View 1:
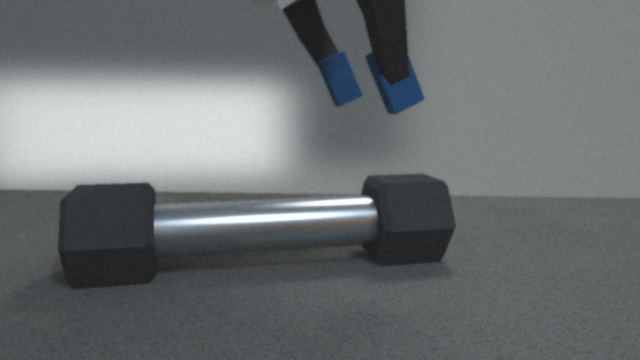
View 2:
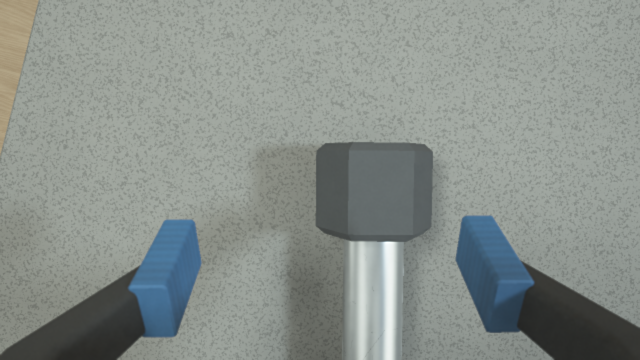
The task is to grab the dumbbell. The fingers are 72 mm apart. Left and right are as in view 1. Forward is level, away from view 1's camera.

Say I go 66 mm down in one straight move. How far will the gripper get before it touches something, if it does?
About 43 mm
